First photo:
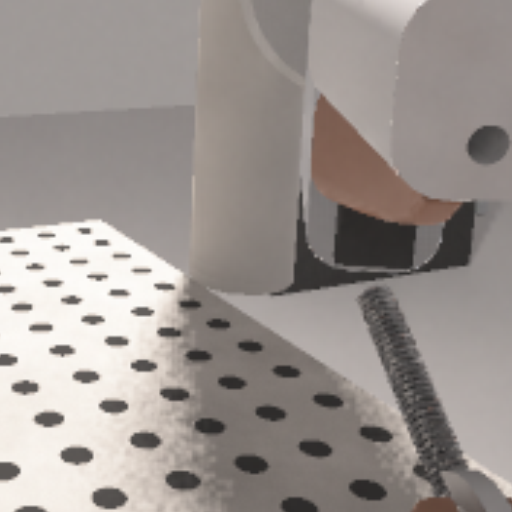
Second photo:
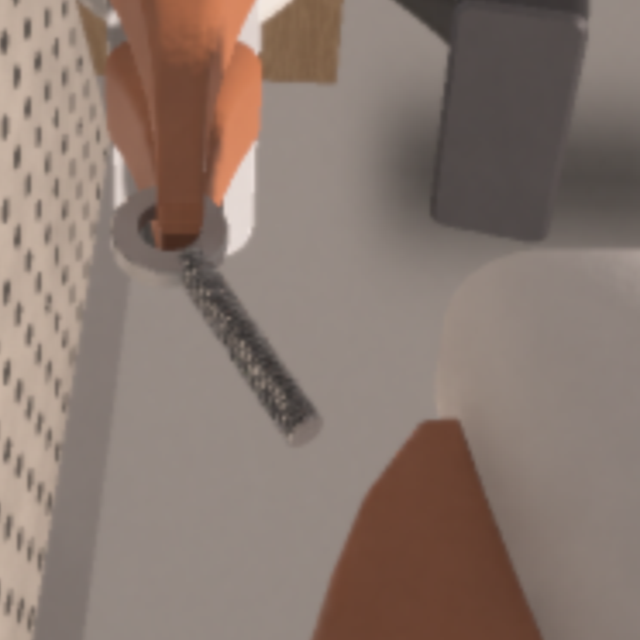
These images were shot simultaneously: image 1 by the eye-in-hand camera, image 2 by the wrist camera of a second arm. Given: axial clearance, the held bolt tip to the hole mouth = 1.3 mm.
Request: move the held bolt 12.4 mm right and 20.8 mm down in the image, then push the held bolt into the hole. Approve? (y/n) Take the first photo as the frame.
No. That move goes the wrong way. Swing the held bolt's rear end 8.4 deg left and 28.5 deg up in the image, pivoting on its tip. Move the held bolt 12.4 mm right and 20.8 mm up in the image. Then guide it straight in.
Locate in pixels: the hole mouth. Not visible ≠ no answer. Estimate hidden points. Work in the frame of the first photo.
(488, 145)
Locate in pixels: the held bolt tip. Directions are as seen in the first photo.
(374, 294)
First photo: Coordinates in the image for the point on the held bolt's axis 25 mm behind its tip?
(449, 476)
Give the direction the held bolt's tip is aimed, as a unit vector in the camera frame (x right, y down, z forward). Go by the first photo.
[-0.10, -0.73, 0.67]
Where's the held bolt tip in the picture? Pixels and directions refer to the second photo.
(306, 433)
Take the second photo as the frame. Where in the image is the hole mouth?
(511, 357)
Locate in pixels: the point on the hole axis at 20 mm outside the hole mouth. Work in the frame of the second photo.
(465, 231)
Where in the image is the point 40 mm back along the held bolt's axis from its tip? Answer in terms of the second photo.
(144, 198)
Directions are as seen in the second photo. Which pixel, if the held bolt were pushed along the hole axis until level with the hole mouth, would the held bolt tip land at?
(307, 442)
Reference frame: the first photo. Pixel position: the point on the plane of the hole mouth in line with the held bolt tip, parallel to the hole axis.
(371, 290)
